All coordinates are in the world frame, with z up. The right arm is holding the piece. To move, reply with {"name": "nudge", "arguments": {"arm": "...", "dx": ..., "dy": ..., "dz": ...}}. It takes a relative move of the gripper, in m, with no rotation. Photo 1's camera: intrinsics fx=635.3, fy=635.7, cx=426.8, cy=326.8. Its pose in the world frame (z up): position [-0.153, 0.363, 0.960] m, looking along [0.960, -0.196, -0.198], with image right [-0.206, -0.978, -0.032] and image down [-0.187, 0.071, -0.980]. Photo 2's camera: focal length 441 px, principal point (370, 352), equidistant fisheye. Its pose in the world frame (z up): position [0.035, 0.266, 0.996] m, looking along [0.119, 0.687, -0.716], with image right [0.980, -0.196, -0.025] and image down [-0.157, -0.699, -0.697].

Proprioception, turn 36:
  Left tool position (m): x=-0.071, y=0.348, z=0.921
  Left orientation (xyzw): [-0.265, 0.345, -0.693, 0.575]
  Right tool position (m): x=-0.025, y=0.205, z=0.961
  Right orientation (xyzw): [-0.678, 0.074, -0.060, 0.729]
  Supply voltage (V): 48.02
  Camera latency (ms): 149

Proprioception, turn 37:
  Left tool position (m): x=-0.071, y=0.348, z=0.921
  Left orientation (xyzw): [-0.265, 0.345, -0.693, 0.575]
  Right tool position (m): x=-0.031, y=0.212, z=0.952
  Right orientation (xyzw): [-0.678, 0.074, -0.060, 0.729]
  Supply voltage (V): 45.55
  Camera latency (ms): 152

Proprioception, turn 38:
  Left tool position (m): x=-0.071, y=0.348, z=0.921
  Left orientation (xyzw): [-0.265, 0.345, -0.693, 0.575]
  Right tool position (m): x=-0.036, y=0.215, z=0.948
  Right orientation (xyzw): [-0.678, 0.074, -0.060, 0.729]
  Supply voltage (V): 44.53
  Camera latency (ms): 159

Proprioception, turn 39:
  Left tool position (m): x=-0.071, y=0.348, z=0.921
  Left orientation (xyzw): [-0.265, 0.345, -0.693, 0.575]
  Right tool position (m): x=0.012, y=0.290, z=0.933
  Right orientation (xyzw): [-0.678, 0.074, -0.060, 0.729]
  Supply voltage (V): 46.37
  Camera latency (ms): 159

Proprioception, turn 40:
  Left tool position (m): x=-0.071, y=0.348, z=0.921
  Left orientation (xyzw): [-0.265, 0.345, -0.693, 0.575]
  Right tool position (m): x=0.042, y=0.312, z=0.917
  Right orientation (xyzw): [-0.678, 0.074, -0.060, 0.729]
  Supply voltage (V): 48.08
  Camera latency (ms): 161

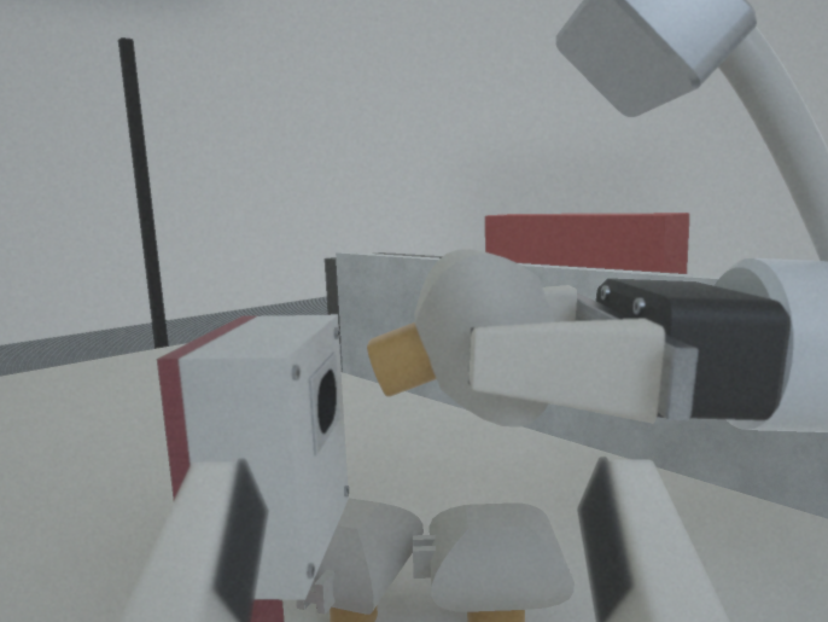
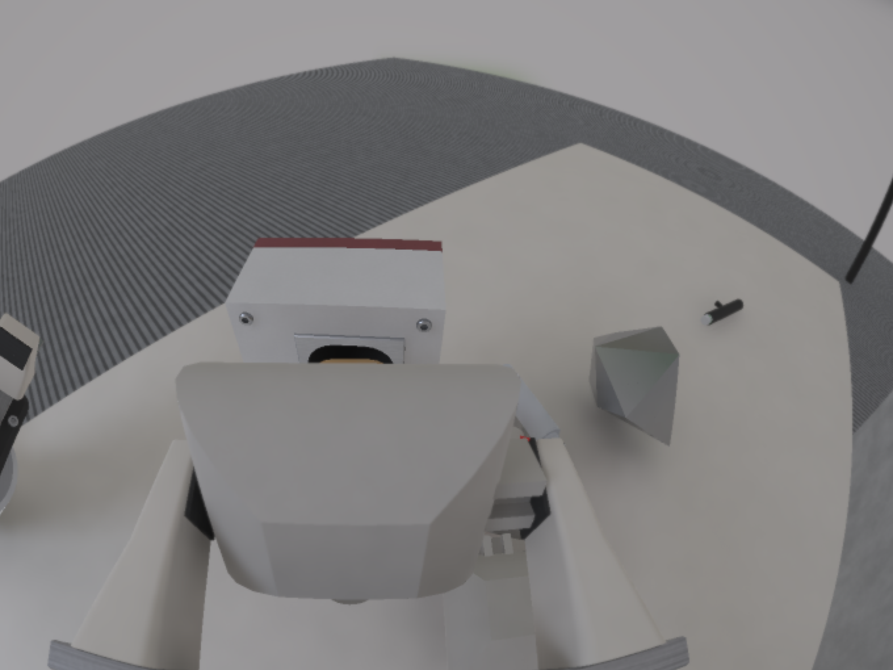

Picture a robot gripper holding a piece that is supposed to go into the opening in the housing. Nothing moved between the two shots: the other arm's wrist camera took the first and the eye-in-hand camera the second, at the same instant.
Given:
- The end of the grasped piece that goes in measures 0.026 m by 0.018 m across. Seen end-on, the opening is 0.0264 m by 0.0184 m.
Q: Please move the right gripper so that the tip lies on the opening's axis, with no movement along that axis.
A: {"name": "nudge", "arguments": {"arm": "right", "dx": -0.003, "dy": 0.001, "dz": -0.010}}
